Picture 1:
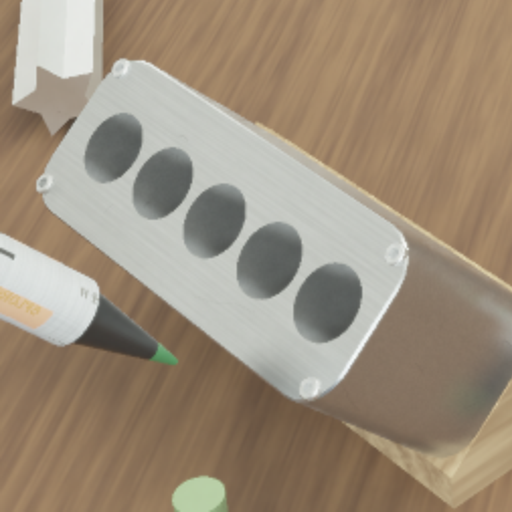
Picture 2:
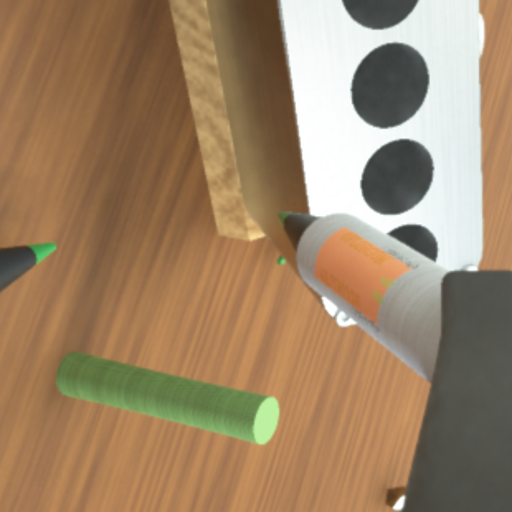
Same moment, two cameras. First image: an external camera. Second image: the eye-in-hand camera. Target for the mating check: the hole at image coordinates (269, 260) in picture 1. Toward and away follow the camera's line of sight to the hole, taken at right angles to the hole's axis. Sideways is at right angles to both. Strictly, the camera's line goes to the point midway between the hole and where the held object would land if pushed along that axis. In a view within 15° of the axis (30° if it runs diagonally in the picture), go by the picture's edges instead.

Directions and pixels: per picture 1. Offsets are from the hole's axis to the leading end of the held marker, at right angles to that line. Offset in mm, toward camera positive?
-8 mm
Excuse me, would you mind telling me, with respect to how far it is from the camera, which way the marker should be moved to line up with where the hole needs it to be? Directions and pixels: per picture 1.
Nearer the camera
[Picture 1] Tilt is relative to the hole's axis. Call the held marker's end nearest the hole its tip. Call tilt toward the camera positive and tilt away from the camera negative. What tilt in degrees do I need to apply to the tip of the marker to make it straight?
-11°
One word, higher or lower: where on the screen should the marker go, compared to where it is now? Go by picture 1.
higher
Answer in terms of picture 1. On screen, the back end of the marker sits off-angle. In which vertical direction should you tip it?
Down
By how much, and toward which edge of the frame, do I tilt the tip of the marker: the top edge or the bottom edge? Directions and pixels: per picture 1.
3° toward the top edge
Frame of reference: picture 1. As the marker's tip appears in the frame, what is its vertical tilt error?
Tip tilted down
